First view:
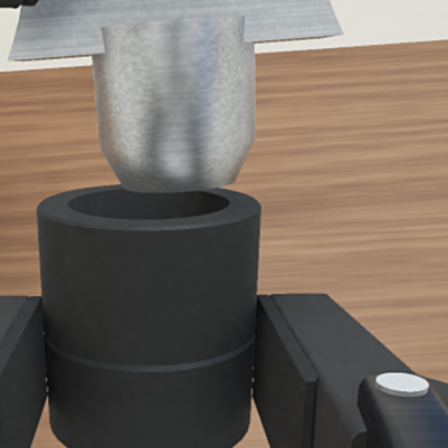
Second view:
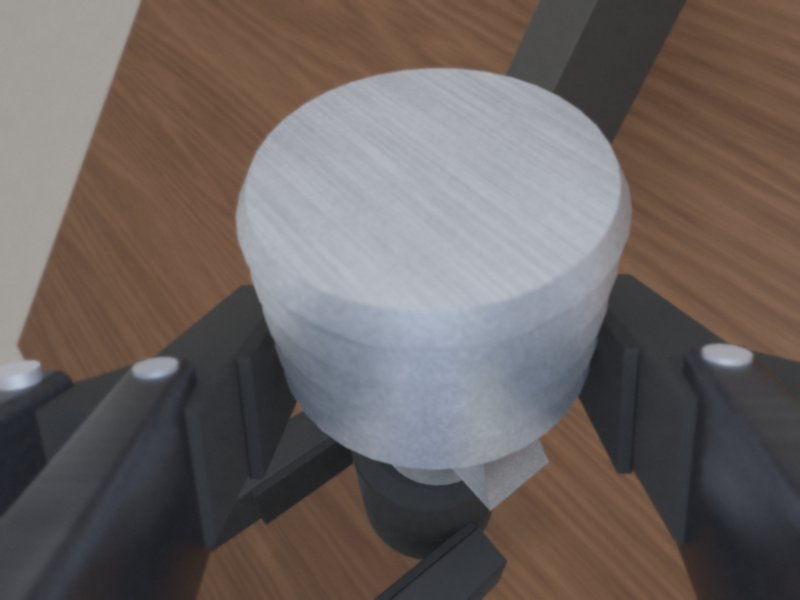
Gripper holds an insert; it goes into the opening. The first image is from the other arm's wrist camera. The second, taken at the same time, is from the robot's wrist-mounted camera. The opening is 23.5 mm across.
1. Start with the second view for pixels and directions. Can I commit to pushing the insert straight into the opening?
Not yet. Tilt the insert's tail end 4° toward the viewer, pivoting on its tip. Shift the insert 2 mm to the left and 4 mm away from the viewer. Then guide it straight in.
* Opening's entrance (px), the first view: (148, 202)
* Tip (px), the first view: (179, 183)
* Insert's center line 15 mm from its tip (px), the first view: (173, 72)
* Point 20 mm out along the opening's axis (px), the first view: (147, 55)
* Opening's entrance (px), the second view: (427, 433)
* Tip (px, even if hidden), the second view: (437, 445)
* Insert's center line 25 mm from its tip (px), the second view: (435, 377)
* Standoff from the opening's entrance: 3 mm
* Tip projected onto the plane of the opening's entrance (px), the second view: (437, 451)
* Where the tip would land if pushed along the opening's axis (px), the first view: (178, 203)

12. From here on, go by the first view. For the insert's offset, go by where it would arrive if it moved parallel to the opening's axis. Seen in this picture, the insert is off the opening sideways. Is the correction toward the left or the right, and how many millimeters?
Toward the left, 4 mm

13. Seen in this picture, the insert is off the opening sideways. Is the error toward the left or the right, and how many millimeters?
Toward the right, 4 mm
